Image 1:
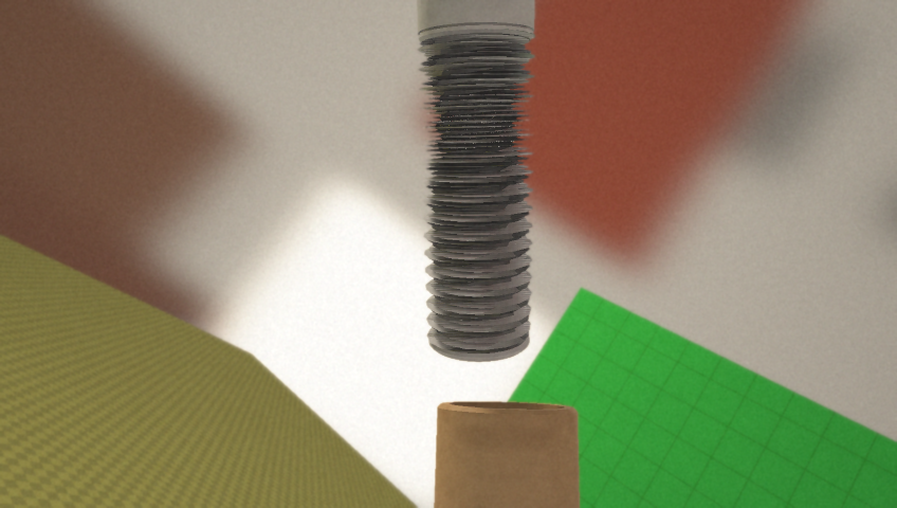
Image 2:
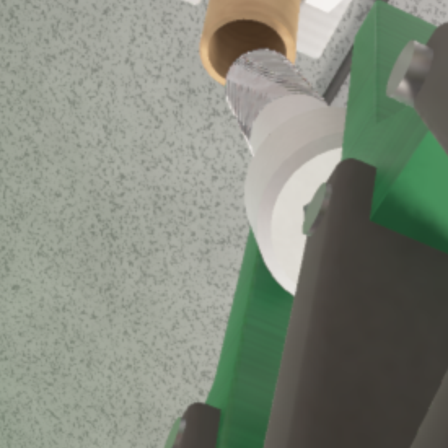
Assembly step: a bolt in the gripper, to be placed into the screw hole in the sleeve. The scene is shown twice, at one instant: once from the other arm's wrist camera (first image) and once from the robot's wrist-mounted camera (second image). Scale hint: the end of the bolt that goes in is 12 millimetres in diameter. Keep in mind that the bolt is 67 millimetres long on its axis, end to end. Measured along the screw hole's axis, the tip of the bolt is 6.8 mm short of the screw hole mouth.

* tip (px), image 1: (478, 342)
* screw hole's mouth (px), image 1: (506, 405)
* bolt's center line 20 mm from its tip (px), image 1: (477, 164)
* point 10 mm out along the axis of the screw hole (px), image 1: (506, 314)
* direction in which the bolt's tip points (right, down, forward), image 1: [0.02, 0.97, 0.23]
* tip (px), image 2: (261, 85)
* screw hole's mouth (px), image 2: (247, 53)
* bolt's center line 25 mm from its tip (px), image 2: (286, 124)
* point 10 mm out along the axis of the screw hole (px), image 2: (241, 88)
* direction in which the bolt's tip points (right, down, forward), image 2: [-0.17, -0.22, 0.96]
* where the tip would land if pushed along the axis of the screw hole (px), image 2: (264, 61)
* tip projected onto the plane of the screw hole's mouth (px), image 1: (477, 404)

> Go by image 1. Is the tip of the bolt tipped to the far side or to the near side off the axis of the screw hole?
far side

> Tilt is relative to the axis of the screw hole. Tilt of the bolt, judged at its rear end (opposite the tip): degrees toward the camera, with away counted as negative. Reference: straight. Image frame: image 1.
25°

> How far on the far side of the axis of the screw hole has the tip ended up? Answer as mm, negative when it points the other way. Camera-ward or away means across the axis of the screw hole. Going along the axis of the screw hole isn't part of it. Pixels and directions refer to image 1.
0.1

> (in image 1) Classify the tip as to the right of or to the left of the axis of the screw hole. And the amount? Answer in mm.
3.2 mm left
